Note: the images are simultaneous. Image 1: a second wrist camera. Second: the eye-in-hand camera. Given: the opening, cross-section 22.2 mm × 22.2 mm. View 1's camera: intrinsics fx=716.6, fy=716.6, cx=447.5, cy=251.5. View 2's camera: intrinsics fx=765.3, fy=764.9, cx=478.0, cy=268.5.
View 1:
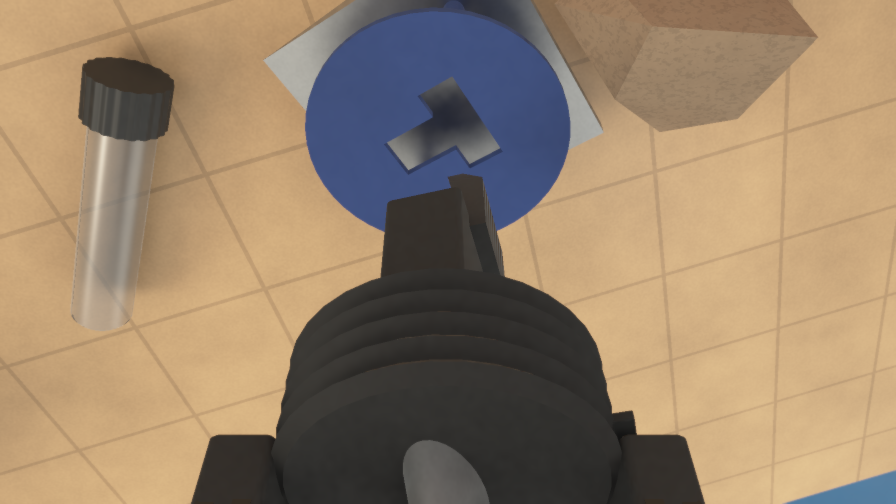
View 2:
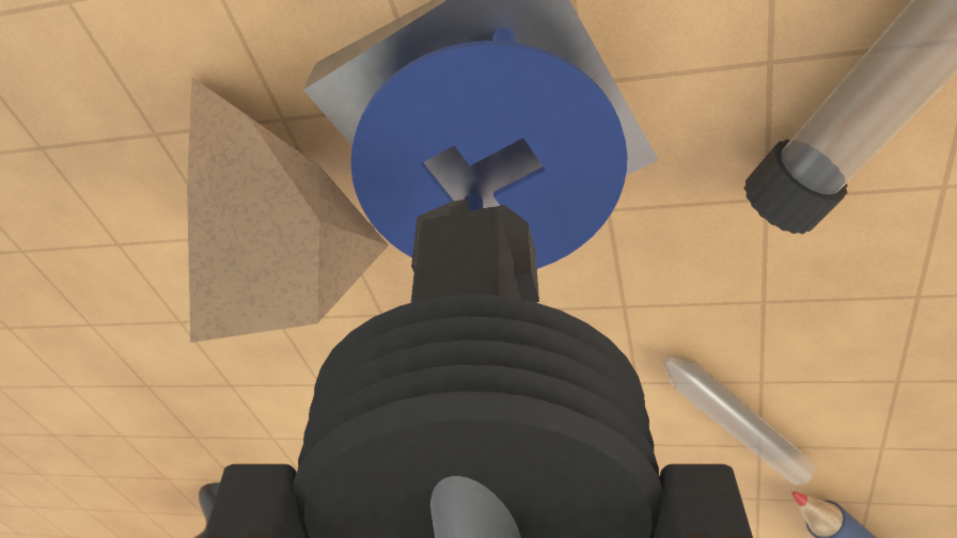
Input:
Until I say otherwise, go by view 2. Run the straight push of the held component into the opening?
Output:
No. Twist the held component 18° counterclockwise, as seen from its tail end. Move the held component 2 mm right and 3 mm away from the camera. Then guide it straight in.
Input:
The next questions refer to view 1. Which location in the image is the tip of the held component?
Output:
[444, 197]
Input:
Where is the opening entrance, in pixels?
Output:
[436, 138]
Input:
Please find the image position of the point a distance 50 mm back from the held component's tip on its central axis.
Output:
[446, 386]
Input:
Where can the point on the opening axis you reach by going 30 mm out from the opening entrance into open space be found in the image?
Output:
[433, 218]
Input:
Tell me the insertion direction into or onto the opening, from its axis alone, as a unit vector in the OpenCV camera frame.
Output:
[0.01, -0.65, 0.76]
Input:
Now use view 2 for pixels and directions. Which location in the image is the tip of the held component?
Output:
[481, 216]
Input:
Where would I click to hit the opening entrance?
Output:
[490, 177]
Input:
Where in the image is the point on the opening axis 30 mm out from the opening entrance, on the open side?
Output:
[493, 267]
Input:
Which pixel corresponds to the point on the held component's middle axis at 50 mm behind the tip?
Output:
[479, 418]
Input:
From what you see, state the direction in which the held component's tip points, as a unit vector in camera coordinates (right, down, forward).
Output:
[0.01, -0.65, 0.76]
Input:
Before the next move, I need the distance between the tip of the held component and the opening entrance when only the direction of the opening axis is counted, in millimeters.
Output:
19 mm
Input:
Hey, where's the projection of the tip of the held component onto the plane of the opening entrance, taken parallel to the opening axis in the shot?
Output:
[480, 164]
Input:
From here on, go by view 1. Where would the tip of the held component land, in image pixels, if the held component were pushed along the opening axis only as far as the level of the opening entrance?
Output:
[445, 150]
